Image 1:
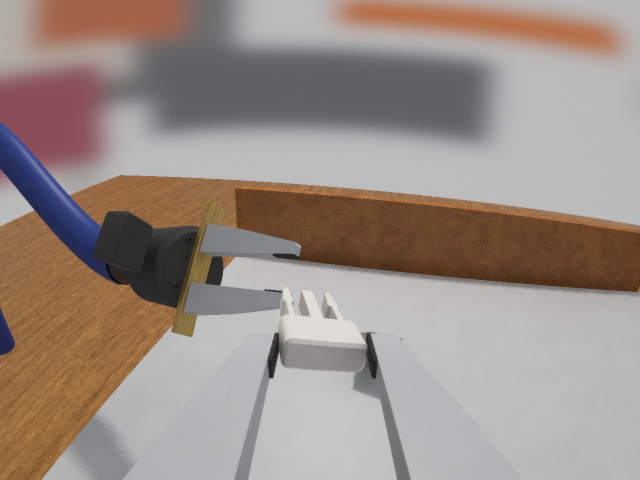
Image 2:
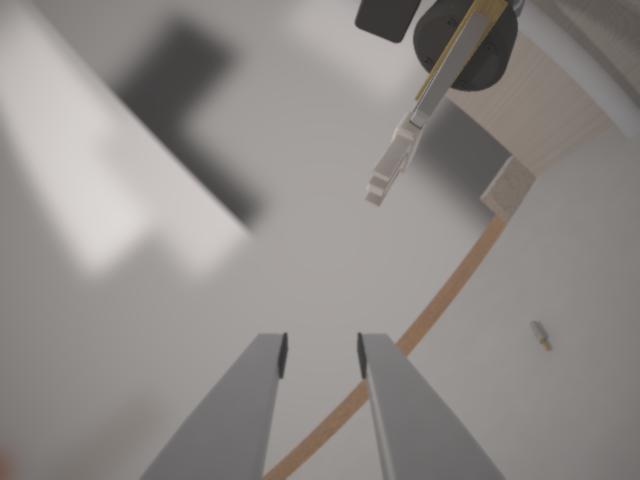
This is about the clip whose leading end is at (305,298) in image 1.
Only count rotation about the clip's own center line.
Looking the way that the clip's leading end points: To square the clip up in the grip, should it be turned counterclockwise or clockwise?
counterclockwise
